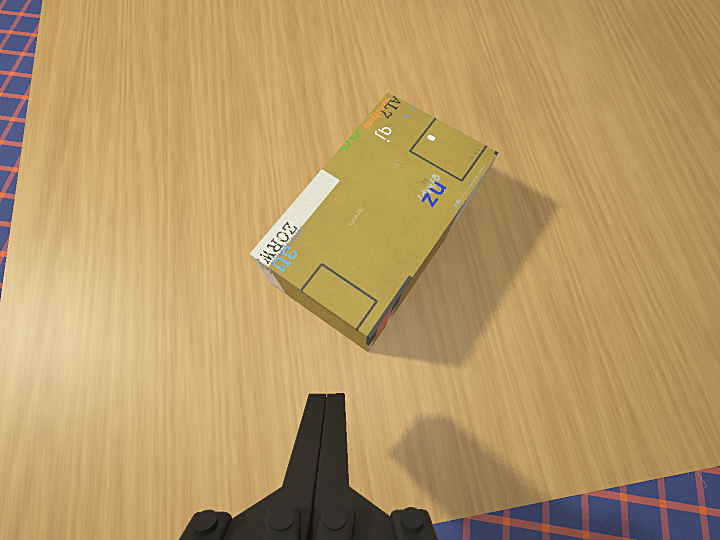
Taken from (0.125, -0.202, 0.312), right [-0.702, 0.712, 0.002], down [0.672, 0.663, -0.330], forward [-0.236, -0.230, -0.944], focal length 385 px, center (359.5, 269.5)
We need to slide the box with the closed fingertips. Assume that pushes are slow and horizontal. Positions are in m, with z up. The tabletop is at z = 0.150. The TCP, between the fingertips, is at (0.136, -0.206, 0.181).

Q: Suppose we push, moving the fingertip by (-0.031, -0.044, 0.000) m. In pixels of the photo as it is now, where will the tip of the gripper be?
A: (305, 262)

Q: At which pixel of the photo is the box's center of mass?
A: (377, 222)

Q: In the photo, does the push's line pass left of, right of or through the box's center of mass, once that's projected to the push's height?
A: Left of it

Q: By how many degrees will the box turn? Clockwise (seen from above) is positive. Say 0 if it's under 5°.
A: 16

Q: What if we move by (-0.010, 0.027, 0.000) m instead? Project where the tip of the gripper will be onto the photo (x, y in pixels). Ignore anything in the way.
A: (413, 460)

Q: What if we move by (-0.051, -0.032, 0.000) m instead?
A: (368, 248)

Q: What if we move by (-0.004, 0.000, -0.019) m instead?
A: (340, 408)

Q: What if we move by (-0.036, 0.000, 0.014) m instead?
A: (410, 330)

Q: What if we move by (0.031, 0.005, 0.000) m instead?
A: (265, 513)
